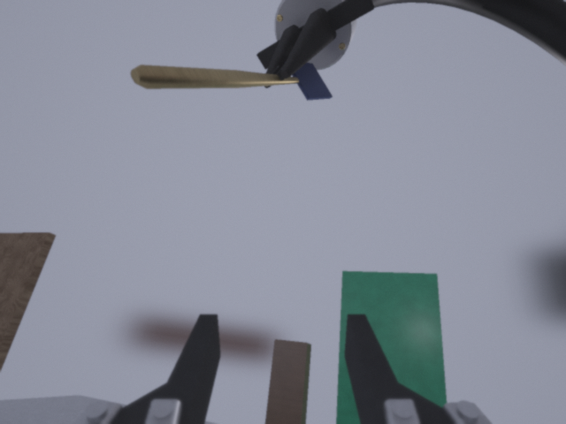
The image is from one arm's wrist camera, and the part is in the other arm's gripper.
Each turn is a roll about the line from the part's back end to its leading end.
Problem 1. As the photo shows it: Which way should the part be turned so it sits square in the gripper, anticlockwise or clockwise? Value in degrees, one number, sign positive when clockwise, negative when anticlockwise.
15.1
